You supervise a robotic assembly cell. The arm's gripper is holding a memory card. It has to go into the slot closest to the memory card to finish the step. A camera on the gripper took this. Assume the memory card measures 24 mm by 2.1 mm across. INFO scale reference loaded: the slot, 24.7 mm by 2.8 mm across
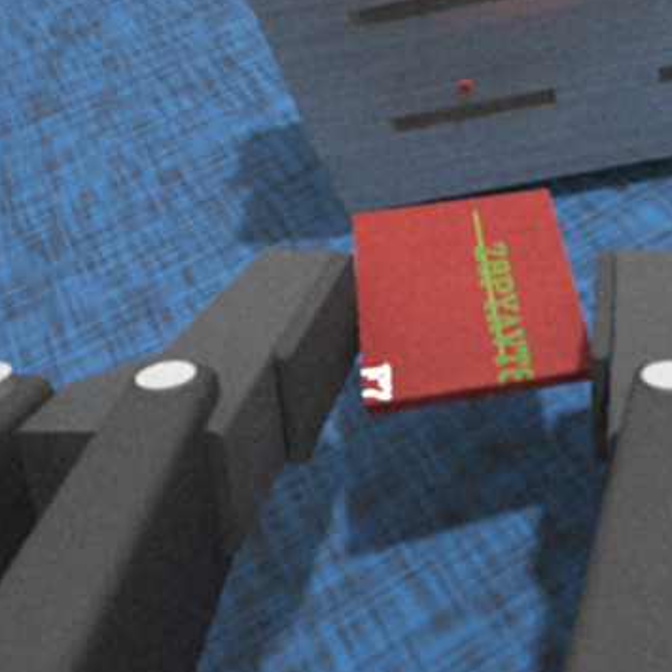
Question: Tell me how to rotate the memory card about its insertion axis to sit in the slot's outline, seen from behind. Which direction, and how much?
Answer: Counterclockwise, 11 degrees
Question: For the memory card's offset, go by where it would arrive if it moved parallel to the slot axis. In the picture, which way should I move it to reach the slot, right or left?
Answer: right
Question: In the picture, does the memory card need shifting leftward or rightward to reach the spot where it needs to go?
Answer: It needs shifting rightward.
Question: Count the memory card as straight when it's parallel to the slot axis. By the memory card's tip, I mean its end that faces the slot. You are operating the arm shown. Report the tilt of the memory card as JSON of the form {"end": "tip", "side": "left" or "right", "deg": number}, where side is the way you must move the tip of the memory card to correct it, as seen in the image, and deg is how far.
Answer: {"end": "tip", "side": "right", "deg": 9}
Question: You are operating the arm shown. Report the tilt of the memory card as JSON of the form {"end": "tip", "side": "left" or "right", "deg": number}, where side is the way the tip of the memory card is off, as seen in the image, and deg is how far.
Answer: {"end": "tip", "side": "left", "deg": 9}
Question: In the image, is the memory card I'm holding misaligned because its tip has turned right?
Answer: No
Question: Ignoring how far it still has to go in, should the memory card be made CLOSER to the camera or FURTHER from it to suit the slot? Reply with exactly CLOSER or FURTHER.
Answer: FURTHER
